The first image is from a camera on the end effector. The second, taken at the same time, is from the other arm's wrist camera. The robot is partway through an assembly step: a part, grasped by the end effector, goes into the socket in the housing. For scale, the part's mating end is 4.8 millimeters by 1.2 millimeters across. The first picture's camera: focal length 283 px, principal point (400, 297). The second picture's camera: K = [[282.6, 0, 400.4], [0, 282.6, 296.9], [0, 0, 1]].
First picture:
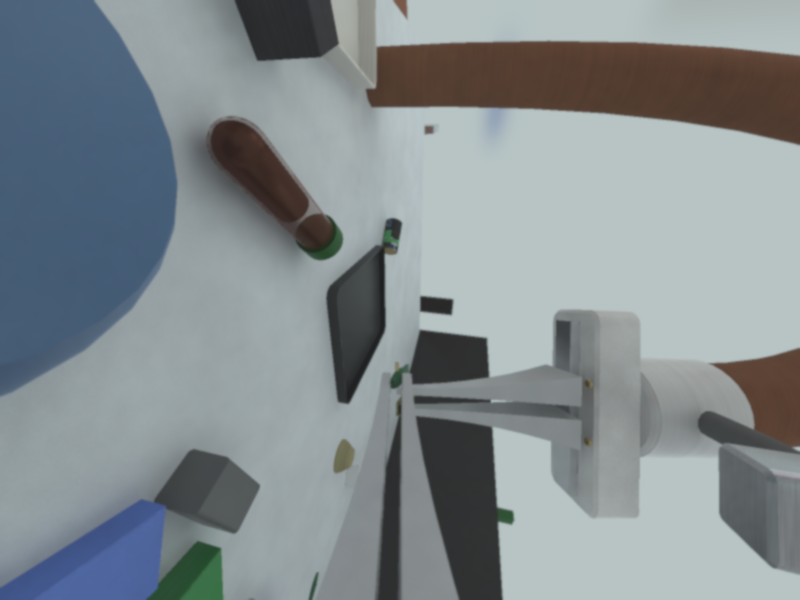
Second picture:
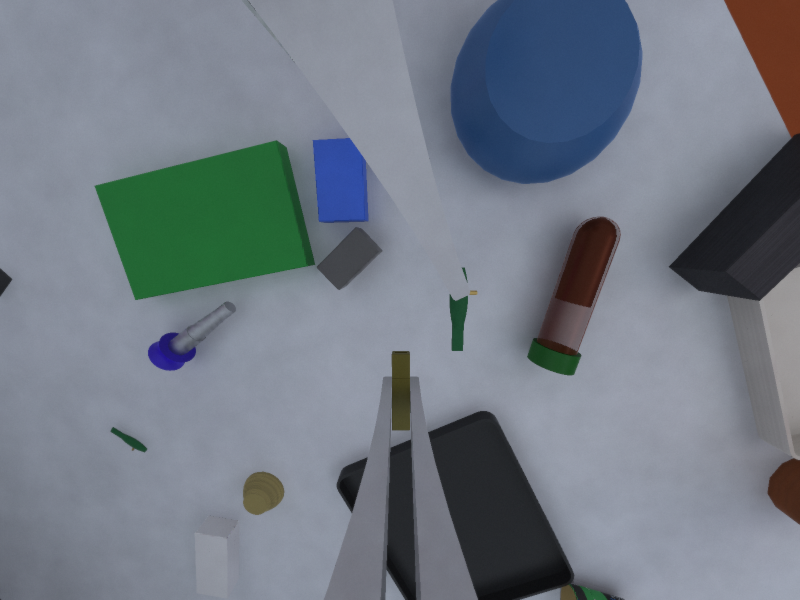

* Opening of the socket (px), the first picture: (400, 409)
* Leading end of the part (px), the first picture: (407, 368)
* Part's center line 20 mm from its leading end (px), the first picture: (399, 376)
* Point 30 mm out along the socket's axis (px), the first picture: (386, 431)
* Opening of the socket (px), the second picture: (400, 352)
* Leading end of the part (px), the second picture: (457, 350)
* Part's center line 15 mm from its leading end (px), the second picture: (458, 316)
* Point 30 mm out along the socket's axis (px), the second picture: (400, 285)
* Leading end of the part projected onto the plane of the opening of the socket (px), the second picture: (457, 355)
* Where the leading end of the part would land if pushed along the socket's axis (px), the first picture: (408, 367)
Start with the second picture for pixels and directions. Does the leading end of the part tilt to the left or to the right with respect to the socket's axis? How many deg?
0°
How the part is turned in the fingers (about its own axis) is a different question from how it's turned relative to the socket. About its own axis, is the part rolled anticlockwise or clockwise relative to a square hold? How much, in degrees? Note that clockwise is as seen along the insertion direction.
Unclear from this view: probably between 16° clockwise and 13° anticlockwise. A closer look or another angle would help.
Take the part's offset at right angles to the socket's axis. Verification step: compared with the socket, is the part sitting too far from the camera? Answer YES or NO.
NO
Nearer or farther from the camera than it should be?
nearer
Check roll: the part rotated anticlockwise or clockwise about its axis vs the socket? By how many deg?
Hard to tell from this view: probably between 13° clockwise and 16° anticlockwise. I'd look again from closer, or from another side.
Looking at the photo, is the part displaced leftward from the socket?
No
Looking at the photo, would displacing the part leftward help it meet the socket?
Yes
